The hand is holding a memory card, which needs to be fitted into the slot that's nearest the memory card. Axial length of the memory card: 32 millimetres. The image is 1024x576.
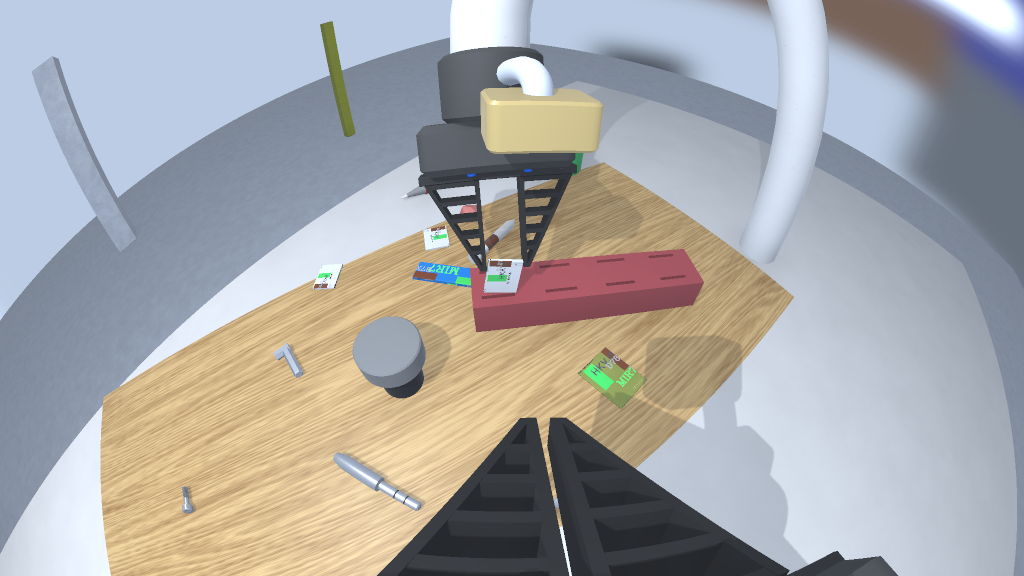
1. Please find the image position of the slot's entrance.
(498, 296)
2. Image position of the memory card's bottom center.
(499, 291)
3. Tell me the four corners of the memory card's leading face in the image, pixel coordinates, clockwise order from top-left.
(483, 290), (515, 290), (516, 292), (483, 292)
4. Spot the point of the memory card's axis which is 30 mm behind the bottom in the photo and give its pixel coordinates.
(505, 262)
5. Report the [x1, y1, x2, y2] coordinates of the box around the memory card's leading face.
[483, 290, 516, 292]
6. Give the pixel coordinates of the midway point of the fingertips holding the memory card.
(504, 266)
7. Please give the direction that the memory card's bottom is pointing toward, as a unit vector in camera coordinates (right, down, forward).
[-0.15, 0.68, 0.72]
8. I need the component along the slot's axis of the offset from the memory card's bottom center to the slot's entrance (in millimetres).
3.5 mm
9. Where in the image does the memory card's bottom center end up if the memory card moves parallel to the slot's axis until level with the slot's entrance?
(500, 294)
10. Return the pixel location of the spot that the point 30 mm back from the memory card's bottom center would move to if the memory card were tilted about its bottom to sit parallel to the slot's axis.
(498, 262)
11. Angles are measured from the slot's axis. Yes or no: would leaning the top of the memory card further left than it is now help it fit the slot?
yes
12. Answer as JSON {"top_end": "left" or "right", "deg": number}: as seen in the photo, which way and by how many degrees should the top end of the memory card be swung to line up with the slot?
{"top_end": "left", "deg": 9.2}
